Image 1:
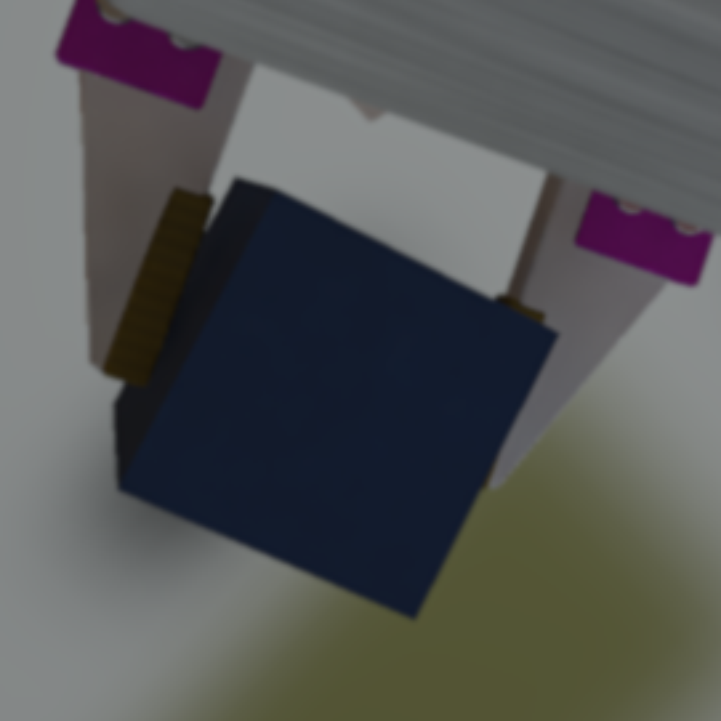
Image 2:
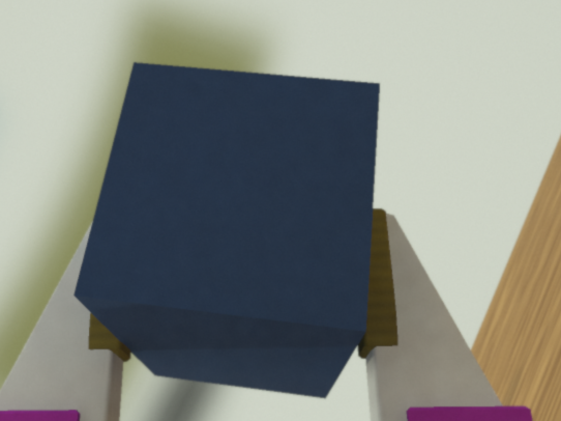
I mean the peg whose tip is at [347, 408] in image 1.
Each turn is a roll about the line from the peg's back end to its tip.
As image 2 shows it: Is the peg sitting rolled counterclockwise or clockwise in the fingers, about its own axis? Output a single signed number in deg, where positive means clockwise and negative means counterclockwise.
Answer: 8.0
